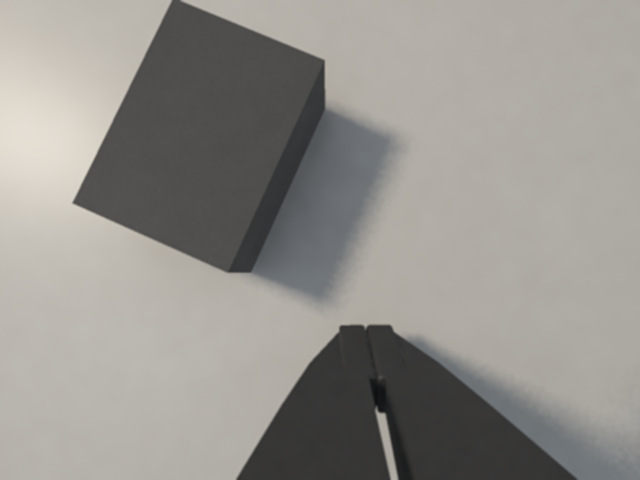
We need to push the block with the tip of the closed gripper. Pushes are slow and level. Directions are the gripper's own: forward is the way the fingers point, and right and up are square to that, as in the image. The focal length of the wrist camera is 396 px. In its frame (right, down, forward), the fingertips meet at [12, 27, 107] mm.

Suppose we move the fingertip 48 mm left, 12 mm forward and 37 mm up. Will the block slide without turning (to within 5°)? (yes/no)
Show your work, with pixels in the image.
The push goes from [365, 339] to [192, 200].
In the image, it goes mostly left.
The center of mass is at [216, 149].
The push's line passes below the center of mass.
Pushing left, below the center of mass, turns it clockwise.
Answer: no

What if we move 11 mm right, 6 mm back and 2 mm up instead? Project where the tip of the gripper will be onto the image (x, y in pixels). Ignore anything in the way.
[412, 341]

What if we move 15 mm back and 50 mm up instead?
[374, 150]
